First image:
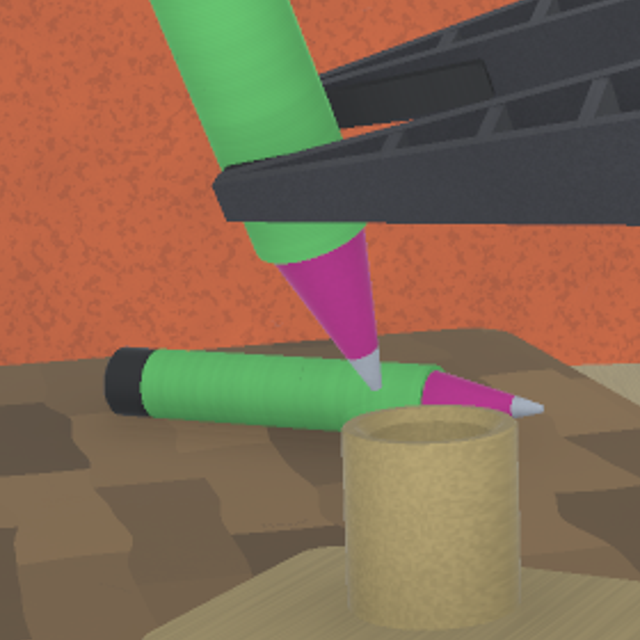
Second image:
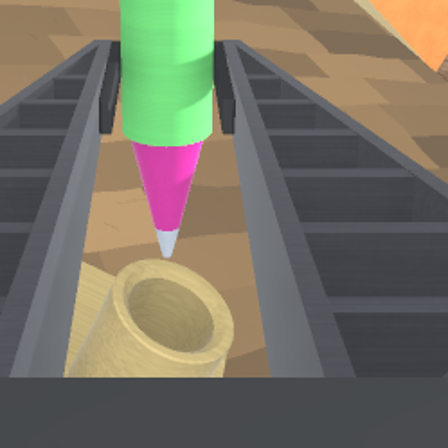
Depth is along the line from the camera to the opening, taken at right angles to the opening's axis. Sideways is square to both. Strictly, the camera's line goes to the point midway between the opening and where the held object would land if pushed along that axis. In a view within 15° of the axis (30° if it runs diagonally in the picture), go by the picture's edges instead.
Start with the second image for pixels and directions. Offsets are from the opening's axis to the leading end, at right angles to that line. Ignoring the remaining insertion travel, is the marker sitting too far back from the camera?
Yes.
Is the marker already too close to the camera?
No
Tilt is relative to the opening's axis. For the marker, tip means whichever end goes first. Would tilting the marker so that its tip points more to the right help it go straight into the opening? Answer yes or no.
no
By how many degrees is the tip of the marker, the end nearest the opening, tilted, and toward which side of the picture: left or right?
25° to the right
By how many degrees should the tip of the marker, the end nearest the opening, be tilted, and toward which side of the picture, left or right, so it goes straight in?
25° to the left
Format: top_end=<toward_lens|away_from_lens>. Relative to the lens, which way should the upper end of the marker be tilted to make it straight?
top_end=toward_lens
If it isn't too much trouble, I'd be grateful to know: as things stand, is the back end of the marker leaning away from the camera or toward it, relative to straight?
Away
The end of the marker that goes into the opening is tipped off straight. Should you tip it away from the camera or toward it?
away
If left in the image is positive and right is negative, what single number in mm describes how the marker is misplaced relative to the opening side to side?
+6.5 mm
